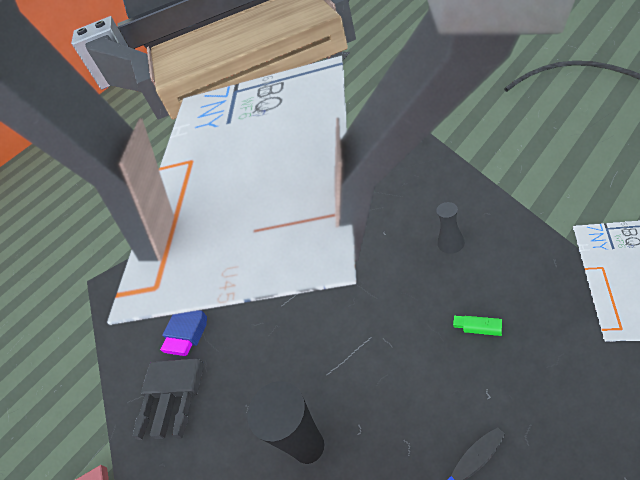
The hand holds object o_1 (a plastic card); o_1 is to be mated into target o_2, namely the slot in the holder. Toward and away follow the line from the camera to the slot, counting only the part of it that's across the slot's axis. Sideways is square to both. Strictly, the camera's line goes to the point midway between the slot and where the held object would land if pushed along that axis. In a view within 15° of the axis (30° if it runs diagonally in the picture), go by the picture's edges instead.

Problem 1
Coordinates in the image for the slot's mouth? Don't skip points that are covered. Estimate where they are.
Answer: (255, 68)
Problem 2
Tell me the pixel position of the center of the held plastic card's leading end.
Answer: (260, 78)
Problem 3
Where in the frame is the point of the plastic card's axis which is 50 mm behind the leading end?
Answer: (243, 184)
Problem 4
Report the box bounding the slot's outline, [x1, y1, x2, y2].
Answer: [180, 37, 327, 100]
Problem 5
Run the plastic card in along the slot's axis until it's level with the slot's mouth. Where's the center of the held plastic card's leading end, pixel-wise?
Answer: (254, 68)
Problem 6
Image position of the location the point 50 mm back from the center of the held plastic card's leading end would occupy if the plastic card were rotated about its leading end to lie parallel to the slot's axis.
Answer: (302, 160)
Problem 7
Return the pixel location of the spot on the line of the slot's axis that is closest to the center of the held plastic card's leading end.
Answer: (260, 79)
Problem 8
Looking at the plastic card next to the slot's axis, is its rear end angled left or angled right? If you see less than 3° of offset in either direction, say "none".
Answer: left
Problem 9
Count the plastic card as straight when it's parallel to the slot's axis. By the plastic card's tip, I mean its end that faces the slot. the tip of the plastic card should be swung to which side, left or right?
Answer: left
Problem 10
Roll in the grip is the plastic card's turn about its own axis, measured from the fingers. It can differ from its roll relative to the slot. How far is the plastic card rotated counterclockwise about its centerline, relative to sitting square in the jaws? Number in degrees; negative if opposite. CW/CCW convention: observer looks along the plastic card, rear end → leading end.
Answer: 15.9
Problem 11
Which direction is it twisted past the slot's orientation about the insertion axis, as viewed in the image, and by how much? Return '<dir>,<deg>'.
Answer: counterclockwise,1.9
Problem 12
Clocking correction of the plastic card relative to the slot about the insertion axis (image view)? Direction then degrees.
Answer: CW 1.9 deg
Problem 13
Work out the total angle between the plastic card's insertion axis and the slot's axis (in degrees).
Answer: 18.5°
